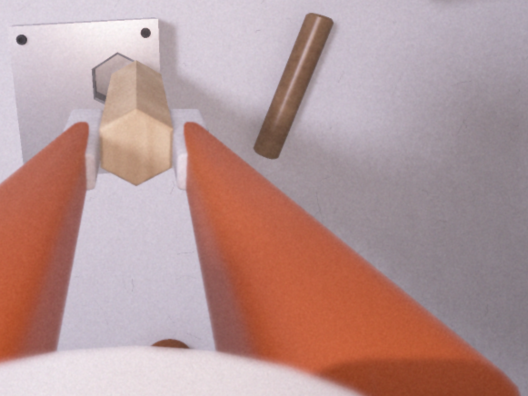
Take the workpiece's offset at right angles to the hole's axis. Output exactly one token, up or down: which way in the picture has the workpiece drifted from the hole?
down

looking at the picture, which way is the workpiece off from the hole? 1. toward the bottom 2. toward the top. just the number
1

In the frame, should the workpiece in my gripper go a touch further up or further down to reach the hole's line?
up

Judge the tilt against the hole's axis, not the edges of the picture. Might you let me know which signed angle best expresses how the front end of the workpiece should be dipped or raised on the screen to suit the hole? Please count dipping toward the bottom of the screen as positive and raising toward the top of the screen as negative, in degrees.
+4°

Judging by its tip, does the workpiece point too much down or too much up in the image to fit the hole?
up

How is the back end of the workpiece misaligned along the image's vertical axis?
Tilted down

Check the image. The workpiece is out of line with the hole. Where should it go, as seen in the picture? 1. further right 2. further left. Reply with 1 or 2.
2

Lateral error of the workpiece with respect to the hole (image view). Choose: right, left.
Right

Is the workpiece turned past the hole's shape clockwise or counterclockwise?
clockwise

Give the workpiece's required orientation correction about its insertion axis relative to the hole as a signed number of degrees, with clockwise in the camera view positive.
-3°

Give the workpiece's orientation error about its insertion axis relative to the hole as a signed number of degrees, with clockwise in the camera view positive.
3°

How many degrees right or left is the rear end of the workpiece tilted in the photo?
3° left.

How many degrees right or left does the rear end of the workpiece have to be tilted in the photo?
3° right.

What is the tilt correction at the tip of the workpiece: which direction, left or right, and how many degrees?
Left, 3°
